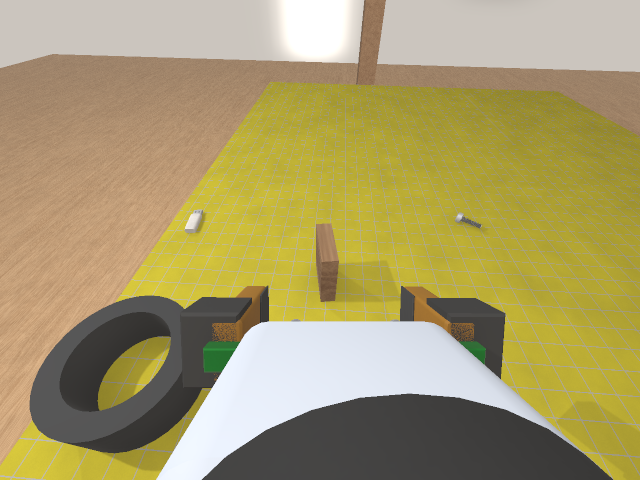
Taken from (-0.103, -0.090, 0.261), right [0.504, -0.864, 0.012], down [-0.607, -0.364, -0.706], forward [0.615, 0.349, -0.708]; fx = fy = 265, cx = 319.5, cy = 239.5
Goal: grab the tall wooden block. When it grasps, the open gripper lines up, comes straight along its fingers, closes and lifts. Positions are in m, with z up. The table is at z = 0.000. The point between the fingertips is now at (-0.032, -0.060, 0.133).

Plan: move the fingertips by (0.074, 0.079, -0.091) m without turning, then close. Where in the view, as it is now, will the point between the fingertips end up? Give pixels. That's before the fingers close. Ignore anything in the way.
(297, 265)

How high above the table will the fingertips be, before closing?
0.041 m

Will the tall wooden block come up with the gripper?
No

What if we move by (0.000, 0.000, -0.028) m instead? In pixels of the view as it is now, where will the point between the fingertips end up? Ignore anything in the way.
(332, 331)

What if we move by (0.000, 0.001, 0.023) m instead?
(335, 280)

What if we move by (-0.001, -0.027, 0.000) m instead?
(379, 332)
